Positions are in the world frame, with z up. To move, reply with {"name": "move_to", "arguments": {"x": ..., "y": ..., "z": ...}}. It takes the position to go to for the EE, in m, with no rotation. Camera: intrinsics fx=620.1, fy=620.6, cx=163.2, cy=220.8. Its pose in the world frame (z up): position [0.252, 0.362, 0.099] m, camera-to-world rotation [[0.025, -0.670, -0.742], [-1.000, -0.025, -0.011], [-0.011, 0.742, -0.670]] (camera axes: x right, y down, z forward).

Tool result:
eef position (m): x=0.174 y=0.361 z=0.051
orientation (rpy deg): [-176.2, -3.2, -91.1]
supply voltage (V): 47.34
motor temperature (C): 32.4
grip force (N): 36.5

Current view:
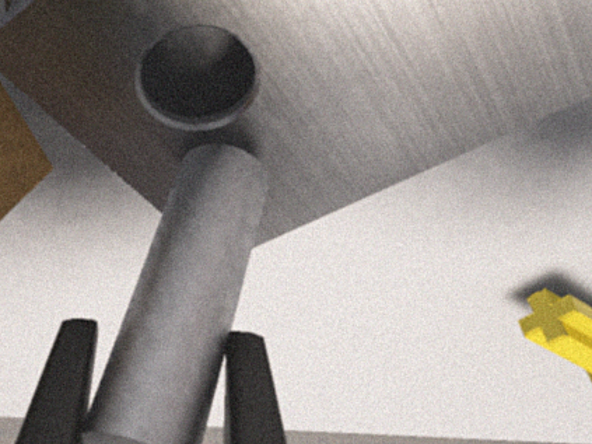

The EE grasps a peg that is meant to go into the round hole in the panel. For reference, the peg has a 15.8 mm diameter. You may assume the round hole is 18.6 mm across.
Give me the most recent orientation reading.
[-176.2, -3.2, -91.1]

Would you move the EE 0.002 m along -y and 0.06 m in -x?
{"name": "move_to", "arguments": {"x": 0.114, "y": 0.359, "z": 0.051}}
